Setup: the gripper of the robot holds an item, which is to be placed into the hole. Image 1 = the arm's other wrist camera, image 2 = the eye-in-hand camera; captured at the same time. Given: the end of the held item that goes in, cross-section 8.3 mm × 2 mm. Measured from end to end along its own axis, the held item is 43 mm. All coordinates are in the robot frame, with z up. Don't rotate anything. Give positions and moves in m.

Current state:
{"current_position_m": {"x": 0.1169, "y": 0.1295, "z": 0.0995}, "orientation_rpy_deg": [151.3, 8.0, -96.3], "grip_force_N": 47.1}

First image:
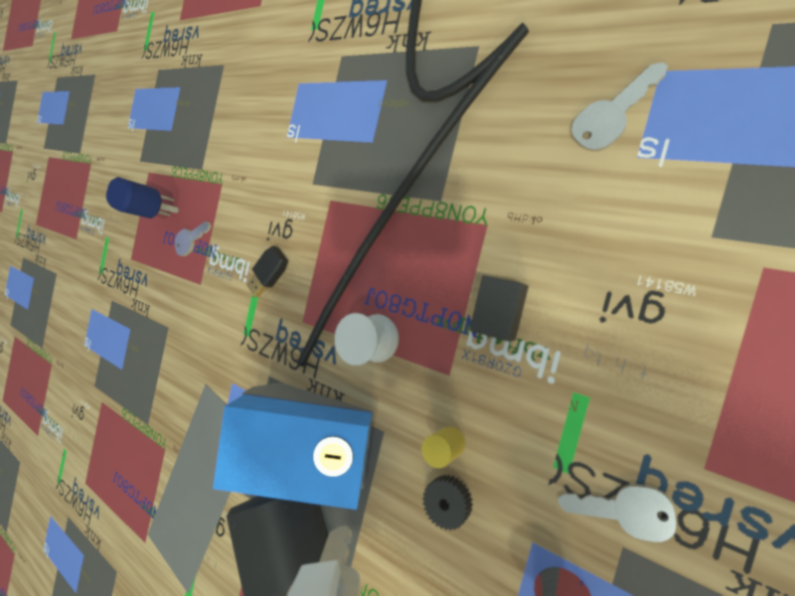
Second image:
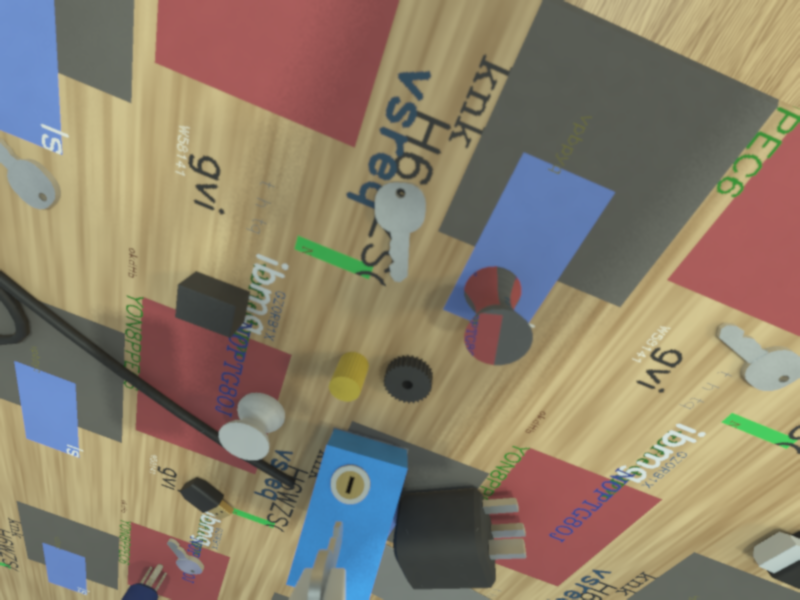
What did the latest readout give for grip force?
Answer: 47.1 N
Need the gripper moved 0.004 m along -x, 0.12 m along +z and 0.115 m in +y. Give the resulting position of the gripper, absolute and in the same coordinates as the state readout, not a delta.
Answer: {"x": 0.1129, "y": 0.2445, "z": 0.2195}
